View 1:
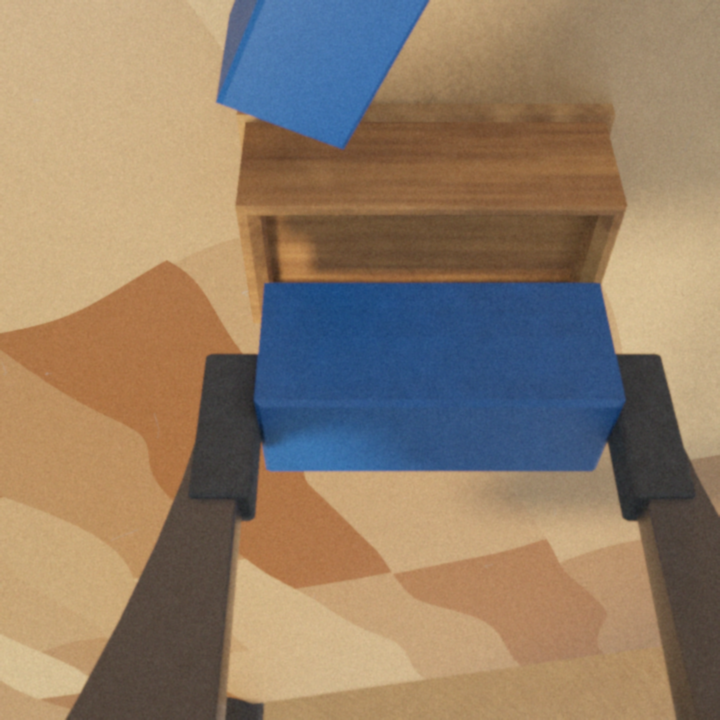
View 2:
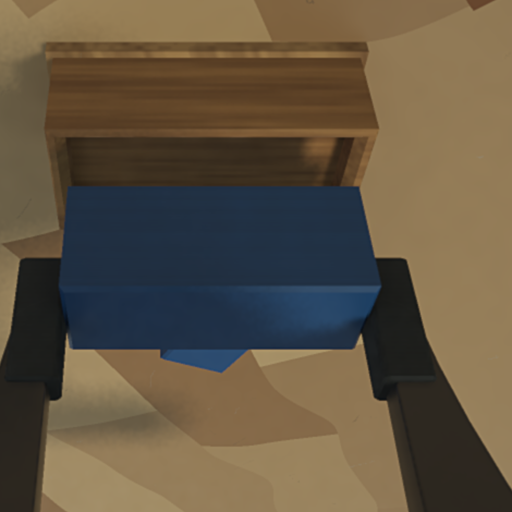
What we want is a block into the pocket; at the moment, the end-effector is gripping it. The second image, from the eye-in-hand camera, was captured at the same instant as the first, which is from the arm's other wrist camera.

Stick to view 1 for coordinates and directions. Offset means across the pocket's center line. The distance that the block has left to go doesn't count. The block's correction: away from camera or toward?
Toward the camera.
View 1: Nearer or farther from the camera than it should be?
farther
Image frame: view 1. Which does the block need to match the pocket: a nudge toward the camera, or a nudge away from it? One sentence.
It needs a nudge toward the camera.
